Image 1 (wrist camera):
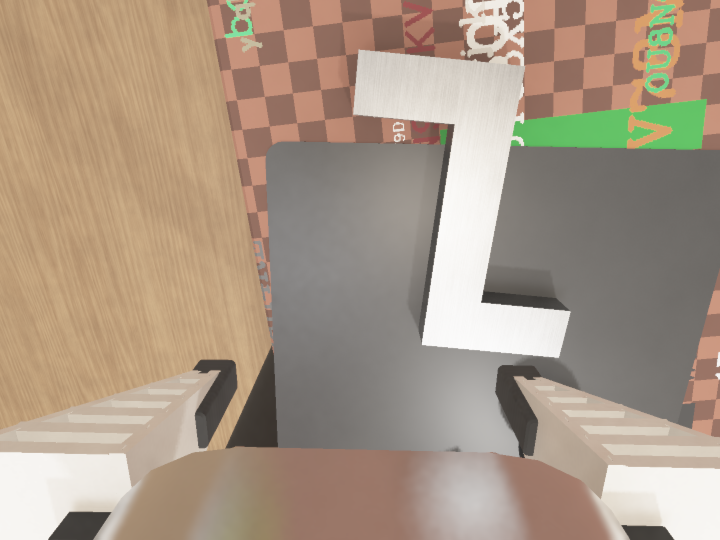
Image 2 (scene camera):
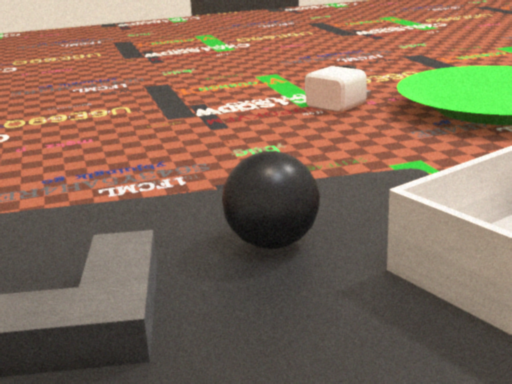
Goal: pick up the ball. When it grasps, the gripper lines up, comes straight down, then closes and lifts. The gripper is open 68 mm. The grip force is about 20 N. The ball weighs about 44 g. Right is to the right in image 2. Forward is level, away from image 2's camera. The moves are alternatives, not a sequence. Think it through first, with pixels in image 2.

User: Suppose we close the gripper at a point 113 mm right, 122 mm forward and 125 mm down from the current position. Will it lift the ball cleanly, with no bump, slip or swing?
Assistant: Open fingertips: [271, 181] and [302, 234]
Their height above the table: 33 mm
Way in: a finger hits the ball at [264, 152].
Answer: No.

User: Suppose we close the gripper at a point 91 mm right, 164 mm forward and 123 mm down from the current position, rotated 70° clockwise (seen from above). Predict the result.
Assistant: Open fingertips: [187, 186] and [294, 159]
Their height above the table: 35 mm
Way in: clear.
The fingers overlap it by 7 mm from their tips.
They meet a corner or a slope.
That's too steep for friction to hold.
Answer: It slips out as the fingers close.

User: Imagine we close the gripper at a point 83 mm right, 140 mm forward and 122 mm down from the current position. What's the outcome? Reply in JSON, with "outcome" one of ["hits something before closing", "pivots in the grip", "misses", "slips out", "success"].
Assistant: Open fingertips: [219, 165] and [237, 213]
Their height above the table: 36 mm
Way in: clear.
The fingers overlap it by 6 mm from their tips.
They meet a corner or a slope.
That's too steep for friction to hold.
Answer: {"outcome": "slips out"}

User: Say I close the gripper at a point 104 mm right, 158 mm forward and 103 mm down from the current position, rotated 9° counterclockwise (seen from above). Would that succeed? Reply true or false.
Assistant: Open fingertips: [244, 124] and [289, 160]
Their height above the table: 55 mm
Way in: clear.
Between the pads: nothing. They close 3 mm short of it.
Answer: false

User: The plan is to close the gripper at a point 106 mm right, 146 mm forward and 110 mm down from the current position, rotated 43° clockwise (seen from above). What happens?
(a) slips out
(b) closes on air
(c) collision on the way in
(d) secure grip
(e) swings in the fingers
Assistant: Open fingertips: [232, 182] and [301, 142]
Their height above the table: 48 mm
Way in: clear.
The fingers overlap it by 4 mm from their tips.
They meet a corner or a slope.
That's too steep for friction to hold.
Answer: a

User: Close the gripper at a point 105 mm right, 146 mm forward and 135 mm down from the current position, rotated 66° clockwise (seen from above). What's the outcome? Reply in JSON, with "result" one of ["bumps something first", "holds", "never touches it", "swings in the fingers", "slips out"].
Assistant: Open fingertips: [216, 221] and [319, 187]
Their height above the table: 24 mm
Way in: clear.
The fingers overlap it by 28 mm from their tips.
Width at the pads: 52 mm
Once gripped, the pads press on it head-on.
Weight: about 44 g
Center of mass: [270, 199], 0 mm horizontally from the middle of where it's gripped
The pads can hold that.
Answer: {"result": "holds"}
